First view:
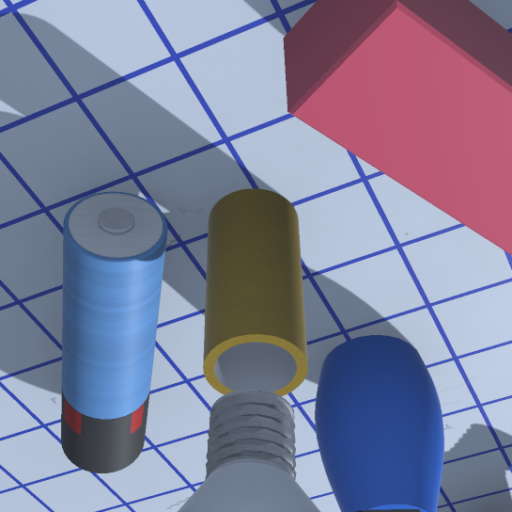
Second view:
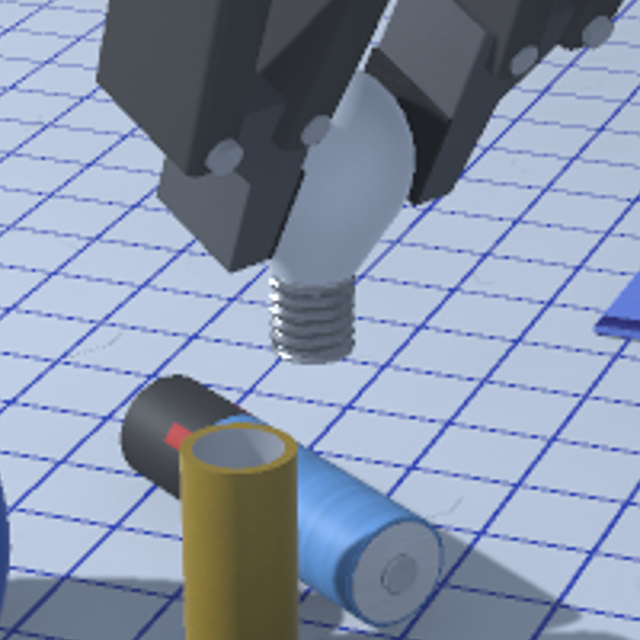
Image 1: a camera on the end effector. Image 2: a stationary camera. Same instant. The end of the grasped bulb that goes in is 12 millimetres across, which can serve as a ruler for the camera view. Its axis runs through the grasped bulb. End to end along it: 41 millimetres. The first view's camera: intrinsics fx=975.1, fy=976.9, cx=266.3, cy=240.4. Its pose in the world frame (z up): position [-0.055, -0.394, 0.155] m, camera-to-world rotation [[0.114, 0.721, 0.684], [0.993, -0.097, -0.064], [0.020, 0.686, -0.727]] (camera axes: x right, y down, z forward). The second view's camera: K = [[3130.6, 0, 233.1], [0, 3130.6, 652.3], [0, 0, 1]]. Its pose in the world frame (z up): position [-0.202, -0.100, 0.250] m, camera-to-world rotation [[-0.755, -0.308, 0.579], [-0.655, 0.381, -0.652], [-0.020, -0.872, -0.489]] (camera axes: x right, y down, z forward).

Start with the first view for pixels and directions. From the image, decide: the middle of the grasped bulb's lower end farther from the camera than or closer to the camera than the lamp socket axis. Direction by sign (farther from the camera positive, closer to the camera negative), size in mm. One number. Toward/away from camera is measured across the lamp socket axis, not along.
-15.1
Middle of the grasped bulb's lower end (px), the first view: (252, 413)
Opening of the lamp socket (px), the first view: (255, 369)
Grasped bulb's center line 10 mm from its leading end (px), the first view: (250, 475)
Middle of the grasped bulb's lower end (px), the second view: (312, 349)
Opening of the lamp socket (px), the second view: (238, 447)
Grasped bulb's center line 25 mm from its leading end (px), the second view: (314, 178)
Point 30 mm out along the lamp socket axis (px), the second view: (234, 254)
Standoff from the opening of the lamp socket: 20.0 mm
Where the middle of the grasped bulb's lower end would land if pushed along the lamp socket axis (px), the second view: (313, 479)
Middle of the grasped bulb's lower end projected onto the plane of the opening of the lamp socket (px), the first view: (250, 306)
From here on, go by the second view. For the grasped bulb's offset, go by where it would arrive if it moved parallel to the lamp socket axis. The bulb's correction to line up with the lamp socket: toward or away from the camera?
Away
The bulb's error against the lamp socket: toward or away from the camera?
Toward
